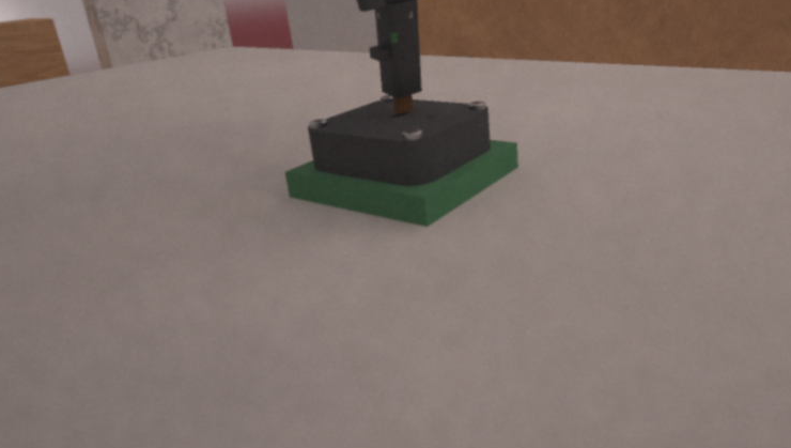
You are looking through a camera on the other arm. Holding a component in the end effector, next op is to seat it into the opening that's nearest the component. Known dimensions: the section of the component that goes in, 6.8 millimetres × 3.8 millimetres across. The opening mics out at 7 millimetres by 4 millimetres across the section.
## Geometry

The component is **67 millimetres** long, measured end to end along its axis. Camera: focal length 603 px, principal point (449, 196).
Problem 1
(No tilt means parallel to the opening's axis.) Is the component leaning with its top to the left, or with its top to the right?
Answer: Top to the right
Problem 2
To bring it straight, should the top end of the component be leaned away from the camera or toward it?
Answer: Lean it 9.3 degrees away from the camera.
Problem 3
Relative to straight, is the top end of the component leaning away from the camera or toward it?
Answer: It leans 9.3 degrees toward the camera.
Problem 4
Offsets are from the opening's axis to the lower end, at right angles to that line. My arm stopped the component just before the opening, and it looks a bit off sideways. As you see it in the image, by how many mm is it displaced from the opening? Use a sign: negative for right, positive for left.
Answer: -1 mm
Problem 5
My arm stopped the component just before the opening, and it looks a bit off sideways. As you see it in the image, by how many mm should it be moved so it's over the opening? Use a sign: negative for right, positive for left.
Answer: +1 mm
